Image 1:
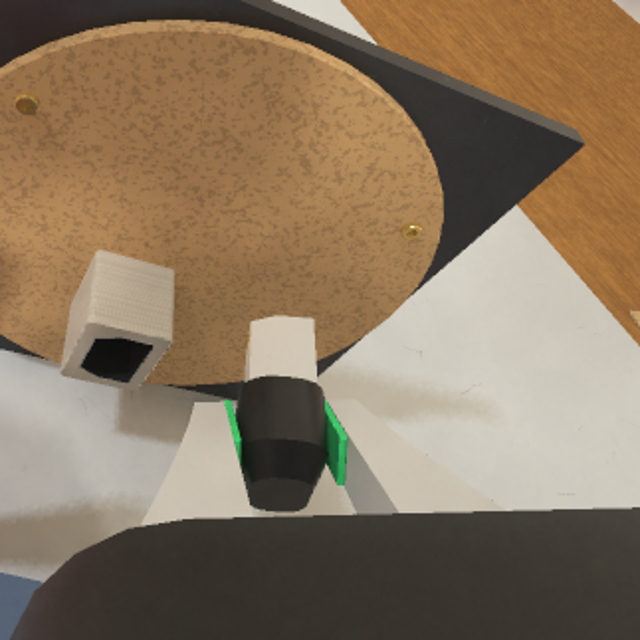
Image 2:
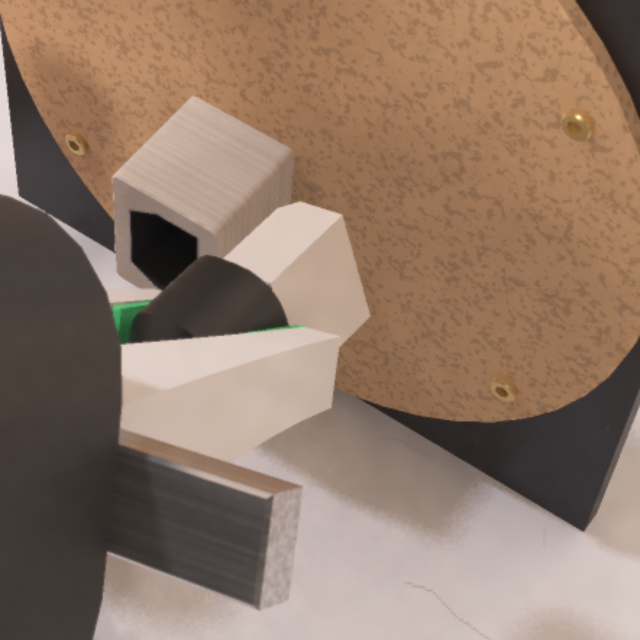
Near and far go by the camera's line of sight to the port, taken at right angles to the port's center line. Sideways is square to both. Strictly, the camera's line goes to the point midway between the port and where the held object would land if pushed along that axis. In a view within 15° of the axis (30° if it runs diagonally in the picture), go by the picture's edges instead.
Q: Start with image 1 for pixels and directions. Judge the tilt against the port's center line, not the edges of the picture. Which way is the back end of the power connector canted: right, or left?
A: It's canted left.

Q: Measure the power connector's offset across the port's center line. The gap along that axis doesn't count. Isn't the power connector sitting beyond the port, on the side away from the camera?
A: No

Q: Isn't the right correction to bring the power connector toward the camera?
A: No

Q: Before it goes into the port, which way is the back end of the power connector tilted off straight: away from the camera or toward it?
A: The back end is tilted 2° toward the camera.

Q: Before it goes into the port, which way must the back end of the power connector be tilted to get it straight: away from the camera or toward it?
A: The back end must be tilted 2° away from the camera.

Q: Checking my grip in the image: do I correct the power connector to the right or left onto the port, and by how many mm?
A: Left, 40.4 mm

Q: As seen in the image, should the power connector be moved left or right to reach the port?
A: Left

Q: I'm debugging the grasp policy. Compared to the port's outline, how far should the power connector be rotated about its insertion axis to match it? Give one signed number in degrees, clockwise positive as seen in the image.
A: 22°

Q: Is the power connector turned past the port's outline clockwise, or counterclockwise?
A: counterclockwise

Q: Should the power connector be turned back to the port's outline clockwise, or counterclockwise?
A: clockwise
